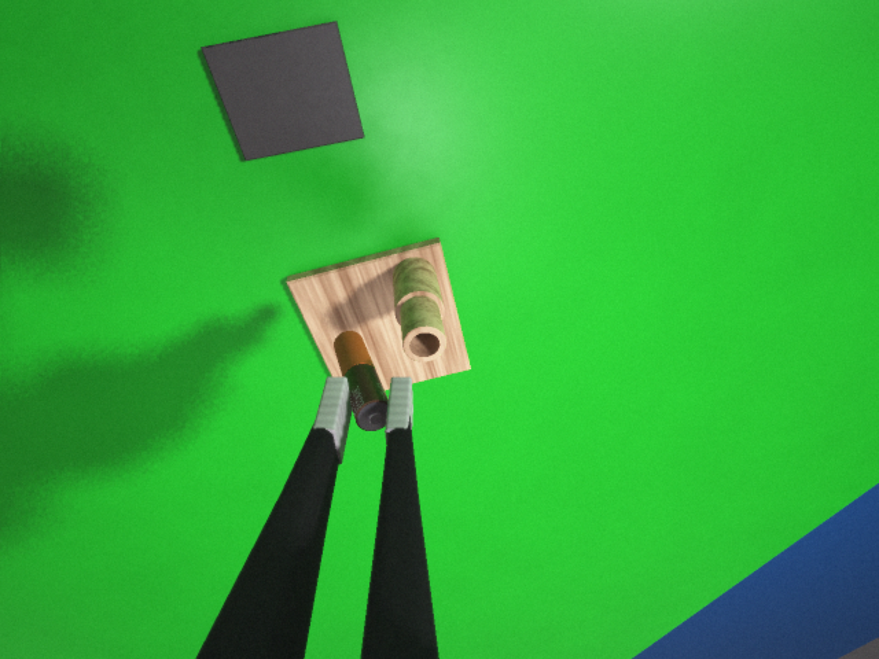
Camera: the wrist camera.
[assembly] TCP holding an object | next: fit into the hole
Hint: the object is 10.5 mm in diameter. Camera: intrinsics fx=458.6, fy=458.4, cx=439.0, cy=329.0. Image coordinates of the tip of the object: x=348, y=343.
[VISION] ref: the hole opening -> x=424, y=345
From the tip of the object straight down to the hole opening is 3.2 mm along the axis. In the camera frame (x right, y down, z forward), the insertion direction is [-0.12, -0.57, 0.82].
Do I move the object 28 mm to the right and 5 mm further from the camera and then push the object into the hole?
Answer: Not yet. Swing the object's tail end 12° to the left and 8° further from the camera, pivoting on its tip. Then make that move, and slide it straight in.
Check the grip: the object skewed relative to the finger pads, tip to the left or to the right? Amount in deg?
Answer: Left, 19°
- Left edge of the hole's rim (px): x=409, y=345
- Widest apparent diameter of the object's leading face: 29 px
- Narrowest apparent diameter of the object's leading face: 25 px
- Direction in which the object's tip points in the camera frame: [-0.33, -0.43, 0.84]
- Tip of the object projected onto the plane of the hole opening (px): x=348, y=338
